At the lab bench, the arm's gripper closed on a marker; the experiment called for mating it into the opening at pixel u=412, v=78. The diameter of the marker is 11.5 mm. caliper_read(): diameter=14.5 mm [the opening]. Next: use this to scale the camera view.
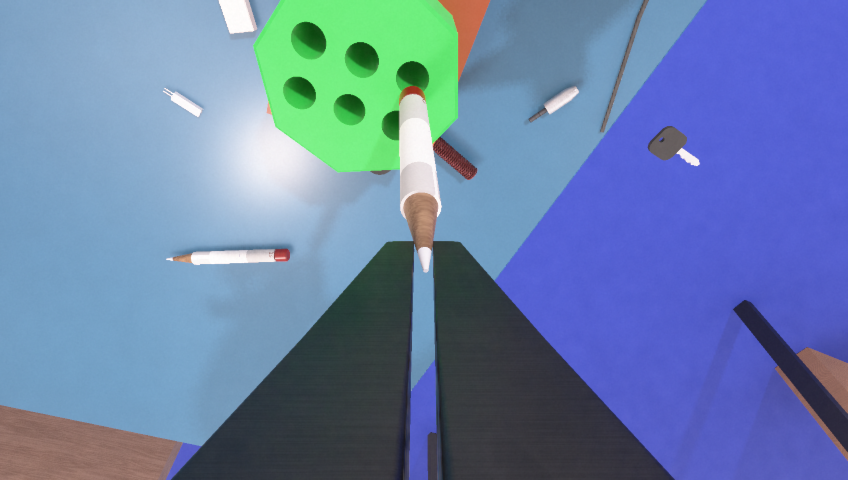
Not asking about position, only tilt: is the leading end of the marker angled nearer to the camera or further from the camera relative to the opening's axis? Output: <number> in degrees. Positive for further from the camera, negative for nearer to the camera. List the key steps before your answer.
Leading end at x=412, y=98
50 mm back along its center line: x=416, y=149
If it were straight, that would be at x=409, y=146
The difference has a component of 2.8 px further from the camera
At about 2.69 px/mm, that's 2.8 / 2.69 = 1.0 mm
Its back end leans asin(1.0 / 50) = 1° that way, so its leading end points nearer to the camera
Final answer: -1
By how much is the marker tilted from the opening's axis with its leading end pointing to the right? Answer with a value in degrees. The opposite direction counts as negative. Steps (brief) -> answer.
Leading end at x=412, y=98
50 mm back along its center line: x=416, y=149
If it were straight, that would be at x=409, y=146
The difference has a component of 7.5 px to the right
At about 2.89 px/mm, that's 7.5 / 2.89 = 2.6 mm
Its back end leans asin(2.6 / 50) = 3° that way, so its leading end points to the left
Final answer: -3
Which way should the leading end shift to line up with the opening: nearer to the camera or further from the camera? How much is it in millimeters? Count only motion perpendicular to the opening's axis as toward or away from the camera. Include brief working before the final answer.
Leading end at x=412, y=98, opening at x=412, y=78
Gap along the axis ≈ 1.8 mm
Pushed straight in, it lands at x=412, y=97
Its miss has a component of 18.3 px further from the camera
Scale that way ≈ 2.32 px/mm
Offset = 18.3 / 2.32 = 7.9 mm
Final answer: 7.9 mm nearer
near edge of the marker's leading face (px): x=413, y=87
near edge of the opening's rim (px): x=413, y=61
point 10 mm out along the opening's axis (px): x=412, y=85
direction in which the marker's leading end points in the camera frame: [-0.05, -0.62, 0.78]
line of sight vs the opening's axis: 16°
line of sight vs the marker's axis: 20°
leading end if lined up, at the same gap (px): x=412, y=79
